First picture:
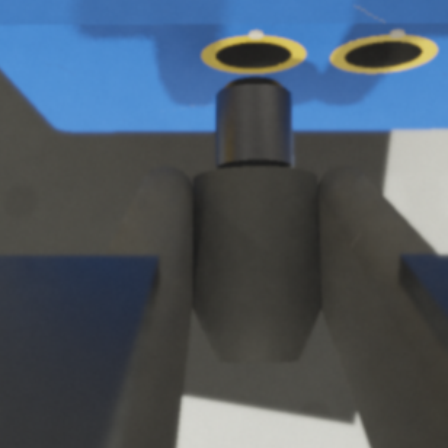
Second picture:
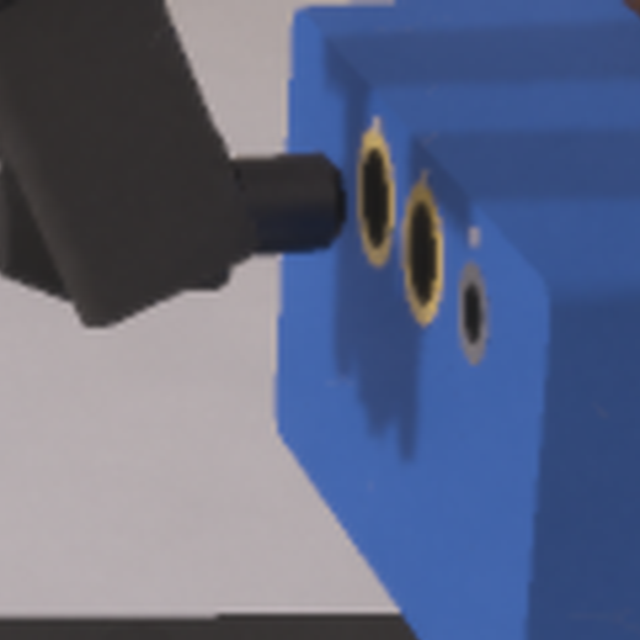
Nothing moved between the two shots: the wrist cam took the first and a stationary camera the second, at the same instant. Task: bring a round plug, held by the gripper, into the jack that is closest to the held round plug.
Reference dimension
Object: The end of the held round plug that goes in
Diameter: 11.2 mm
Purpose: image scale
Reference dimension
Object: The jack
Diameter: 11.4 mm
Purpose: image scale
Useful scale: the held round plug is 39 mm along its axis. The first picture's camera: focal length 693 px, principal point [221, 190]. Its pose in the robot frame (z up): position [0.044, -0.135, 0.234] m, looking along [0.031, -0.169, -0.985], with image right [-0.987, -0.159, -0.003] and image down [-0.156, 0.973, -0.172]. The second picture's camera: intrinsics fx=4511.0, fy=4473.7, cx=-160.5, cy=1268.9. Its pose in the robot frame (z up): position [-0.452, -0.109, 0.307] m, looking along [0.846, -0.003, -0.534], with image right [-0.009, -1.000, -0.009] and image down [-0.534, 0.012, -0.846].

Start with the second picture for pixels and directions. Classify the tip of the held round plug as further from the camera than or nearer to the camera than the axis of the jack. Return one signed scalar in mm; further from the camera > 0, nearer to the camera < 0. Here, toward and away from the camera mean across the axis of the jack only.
+0.1
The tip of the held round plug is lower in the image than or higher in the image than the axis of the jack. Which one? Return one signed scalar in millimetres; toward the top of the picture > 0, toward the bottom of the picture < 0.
-0.1
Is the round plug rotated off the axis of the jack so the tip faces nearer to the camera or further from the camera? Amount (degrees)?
0 deg
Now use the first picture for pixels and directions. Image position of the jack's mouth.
[253, 55]
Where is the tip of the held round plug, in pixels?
[253, 85]
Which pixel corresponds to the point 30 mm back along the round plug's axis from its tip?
[256, 291]
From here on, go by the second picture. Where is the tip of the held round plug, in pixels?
[336, 200]
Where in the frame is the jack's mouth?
[375, 197]
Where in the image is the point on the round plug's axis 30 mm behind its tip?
[78, 218]
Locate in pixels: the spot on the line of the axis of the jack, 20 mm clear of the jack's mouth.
[204, 209]
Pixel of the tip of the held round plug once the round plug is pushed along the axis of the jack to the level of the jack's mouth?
[375, 198]
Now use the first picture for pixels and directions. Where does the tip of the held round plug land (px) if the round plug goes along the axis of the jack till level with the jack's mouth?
[253, 56]
